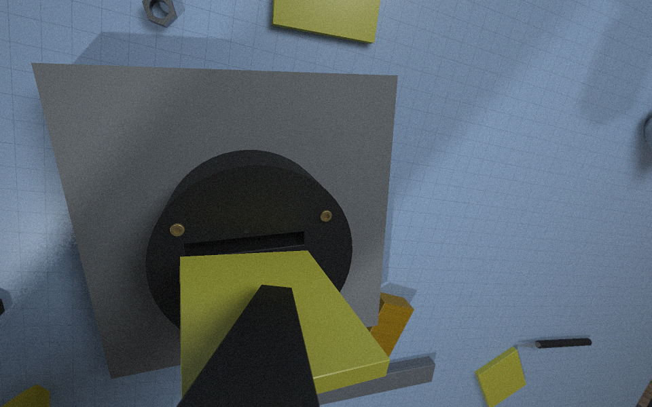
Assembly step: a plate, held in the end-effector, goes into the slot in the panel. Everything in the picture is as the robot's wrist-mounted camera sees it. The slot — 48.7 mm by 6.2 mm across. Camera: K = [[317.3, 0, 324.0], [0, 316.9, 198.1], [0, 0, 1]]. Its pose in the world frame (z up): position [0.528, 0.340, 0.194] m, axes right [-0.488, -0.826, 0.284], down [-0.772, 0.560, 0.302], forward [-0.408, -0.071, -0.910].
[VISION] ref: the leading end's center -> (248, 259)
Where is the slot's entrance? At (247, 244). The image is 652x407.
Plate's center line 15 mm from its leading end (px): (257, 280)
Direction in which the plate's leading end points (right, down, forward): [-0.40, -0.32, 0.86]
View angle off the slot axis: 25.9°
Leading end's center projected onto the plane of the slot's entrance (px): (246, 245)
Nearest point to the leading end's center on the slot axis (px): (249, 259)
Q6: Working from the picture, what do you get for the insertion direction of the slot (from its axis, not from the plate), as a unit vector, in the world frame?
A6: [0.00, 0.00, -1.00]
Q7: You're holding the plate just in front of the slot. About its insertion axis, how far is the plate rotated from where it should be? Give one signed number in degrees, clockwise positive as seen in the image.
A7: +8.4°
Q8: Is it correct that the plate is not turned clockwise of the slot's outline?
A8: No
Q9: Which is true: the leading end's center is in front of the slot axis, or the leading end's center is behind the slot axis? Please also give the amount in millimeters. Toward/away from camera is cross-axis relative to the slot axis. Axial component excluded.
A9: Behind, 0.1 mm
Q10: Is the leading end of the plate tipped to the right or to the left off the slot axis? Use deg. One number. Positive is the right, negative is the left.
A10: -6.8
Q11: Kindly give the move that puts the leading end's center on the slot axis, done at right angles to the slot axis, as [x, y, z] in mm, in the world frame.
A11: [-0.1, -0.3, 0.0]
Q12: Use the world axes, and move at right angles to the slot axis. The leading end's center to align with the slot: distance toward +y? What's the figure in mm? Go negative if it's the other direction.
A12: -0.3
